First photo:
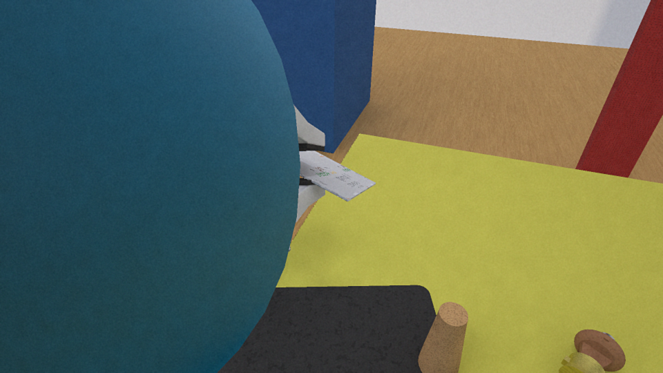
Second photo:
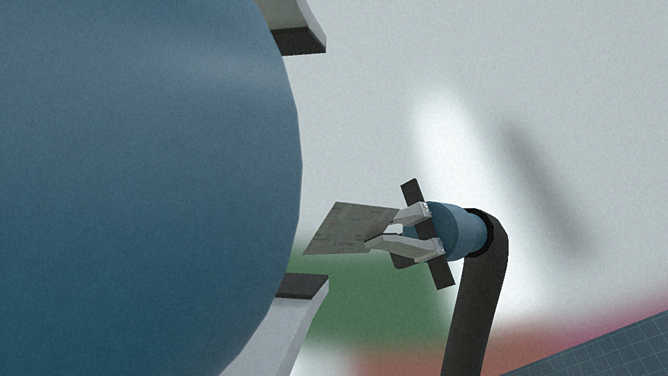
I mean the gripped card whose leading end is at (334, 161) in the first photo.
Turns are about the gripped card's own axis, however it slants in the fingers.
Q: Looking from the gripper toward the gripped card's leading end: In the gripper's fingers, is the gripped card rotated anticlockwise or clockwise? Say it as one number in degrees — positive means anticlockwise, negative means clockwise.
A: -27.7
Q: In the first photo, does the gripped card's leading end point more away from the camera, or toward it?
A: away
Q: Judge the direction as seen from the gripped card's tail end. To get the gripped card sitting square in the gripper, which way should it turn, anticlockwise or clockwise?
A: anticlockwise
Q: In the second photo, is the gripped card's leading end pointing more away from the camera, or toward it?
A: toward
